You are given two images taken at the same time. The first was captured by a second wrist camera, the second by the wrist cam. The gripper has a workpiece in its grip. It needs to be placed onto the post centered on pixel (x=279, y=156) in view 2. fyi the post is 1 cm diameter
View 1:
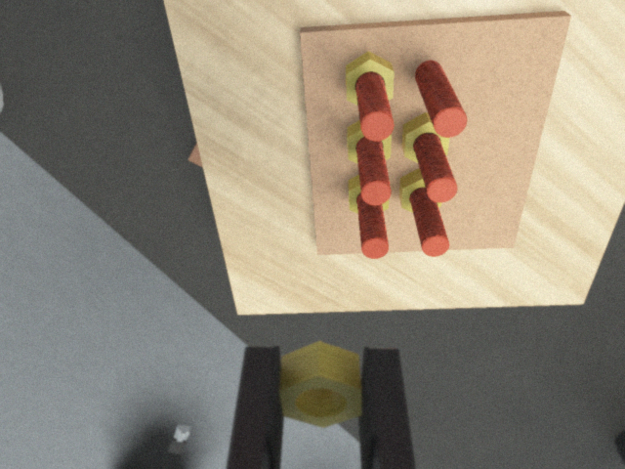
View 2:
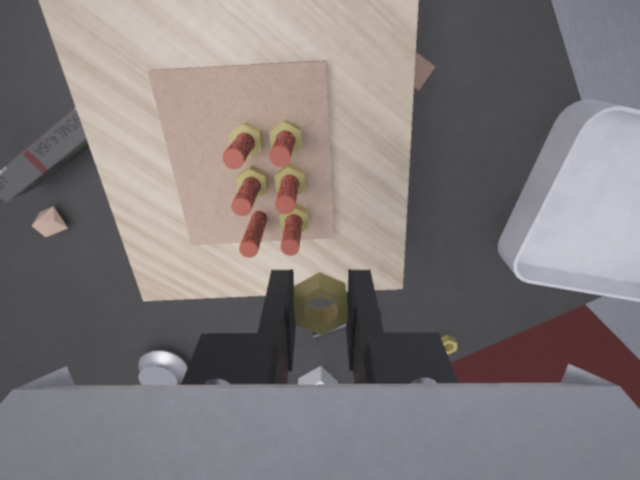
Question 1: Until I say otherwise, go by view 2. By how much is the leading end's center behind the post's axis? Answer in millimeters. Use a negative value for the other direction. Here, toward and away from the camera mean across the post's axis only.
22.3
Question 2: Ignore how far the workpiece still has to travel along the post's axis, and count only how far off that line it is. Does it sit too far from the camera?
Yes.
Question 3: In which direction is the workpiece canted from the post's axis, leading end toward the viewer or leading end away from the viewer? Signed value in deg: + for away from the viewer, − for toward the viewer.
0
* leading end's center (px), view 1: (321, 367)
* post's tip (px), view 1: (375, 249)
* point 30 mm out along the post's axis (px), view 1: (383, 312)
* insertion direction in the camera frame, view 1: [0.02, -0.63, 0.78]
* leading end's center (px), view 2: (321, 295)
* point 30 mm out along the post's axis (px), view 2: (271, 178)
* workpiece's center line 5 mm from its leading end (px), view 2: (321, 305)
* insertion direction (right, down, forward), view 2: [-0.01, -0.47, 0.88]
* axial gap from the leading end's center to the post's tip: 69.0 mm
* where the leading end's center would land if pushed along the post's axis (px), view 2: (321, 209)
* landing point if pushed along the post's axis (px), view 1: (322, 188)
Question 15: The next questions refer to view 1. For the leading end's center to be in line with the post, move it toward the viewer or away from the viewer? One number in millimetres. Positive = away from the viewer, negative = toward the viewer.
27.3
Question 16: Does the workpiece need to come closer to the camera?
No.
